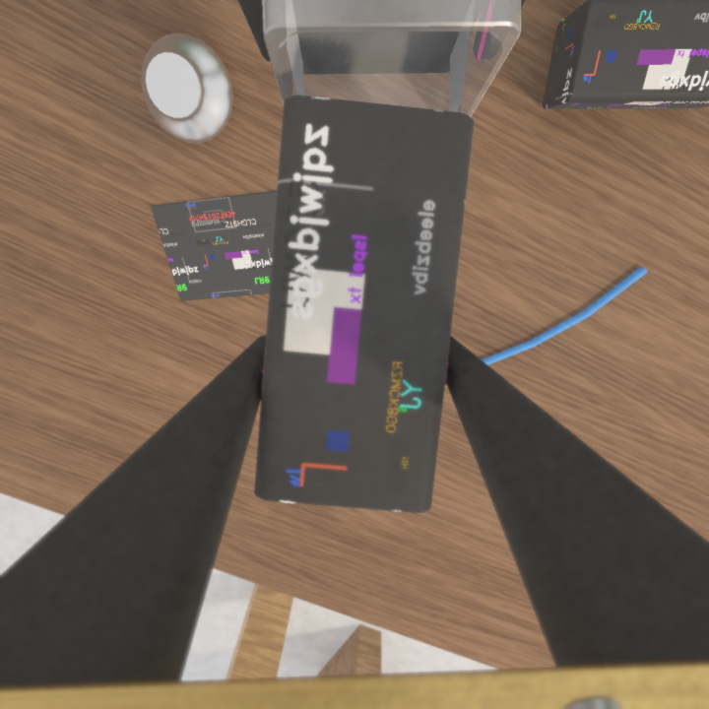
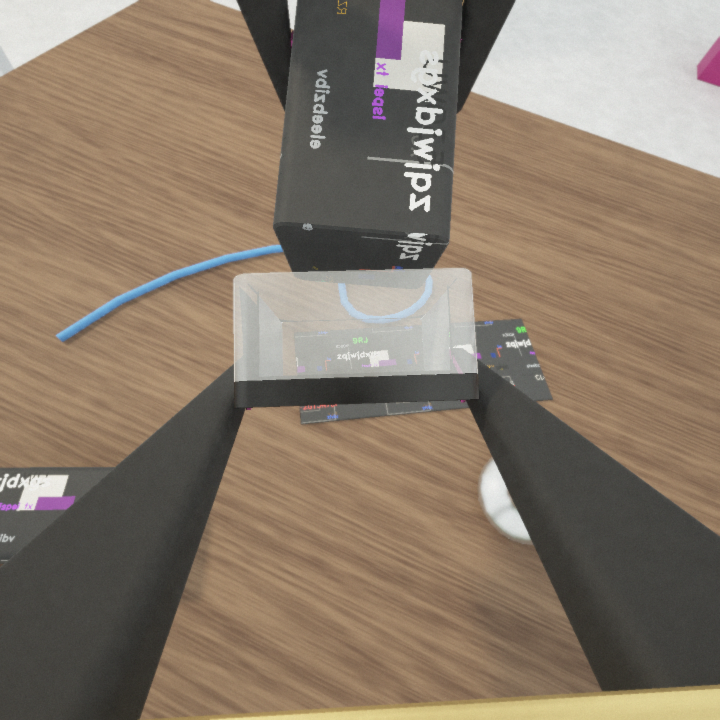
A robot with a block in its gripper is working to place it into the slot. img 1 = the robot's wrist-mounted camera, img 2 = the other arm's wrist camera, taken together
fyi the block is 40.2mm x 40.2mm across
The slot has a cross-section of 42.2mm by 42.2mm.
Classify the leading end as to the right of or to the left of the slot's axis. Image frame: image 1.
Left
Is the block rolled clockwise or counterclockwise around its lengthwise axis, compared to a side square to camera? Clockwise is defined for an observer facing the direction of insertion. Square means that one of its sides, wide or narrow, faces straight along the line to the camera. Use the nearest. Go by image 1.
Clockwise
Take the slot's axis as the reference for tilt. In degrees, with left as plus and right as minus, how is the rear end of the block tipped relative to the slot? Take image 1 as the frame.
+7°
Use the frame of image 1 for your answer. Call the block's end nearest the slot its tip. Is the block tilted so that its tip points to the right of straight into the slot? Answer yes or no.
yes
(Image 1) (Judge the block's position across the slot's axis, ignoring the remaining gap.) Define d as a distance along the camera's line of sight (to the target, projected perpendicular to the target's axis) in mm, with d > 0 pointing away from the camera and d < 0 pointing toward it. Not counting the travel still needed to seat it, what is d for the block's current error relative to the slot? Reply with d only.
0.7
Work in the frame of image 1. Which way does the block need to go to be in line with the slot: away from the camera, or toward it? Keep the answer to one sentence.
It needs to go toward the camera.
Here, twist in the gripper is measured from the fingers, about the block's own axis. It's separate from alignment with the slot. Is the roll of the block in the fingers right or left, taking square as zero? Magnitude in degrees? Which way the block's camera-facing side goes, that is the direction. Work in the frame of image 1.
0°
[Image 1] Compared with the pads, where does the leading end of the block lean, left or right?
Right
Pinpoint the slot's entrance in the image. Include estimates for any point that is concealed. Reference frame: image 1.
(382, 101)
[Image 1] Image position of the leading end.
(374, 147)
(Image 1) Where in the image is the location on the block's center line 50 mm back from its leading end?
(355, 344)
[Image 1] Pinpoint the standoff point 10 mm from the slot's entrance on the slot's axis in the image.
(383, 143)
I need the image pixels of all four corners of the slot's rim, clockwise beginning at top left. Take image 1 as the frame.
(283, 40), (500, 38), (445, 140), (305, 141)
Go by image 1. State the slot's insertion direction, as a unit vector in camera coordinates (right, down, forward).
[-0.02, -1.00, -0.07]
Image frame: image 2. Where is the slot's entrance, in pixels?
(352, 301)
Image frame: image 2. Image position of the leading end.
(359, 263)
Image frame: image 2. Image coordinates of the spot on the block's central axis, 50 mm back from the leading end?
(373, 92)
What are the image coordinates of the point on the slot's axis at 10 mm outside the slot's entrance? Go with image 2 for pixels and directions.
(351, 264)
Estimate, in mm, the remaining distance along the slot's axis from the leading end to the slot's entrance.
10.5 mm
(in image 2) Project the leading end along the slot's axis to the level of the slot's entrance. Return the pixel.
(360, 301)
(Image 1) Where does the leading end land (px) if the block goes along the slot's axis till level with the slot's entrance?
(373, 103)
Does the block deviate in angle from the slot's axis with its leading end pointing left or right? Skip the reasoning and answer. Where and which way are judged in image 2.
Left
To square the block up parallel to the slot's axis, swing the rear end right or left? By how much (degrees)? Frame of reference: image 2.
Left, 7°
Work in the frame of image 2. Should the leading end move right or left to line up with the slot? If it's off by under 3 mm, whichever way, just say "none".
none
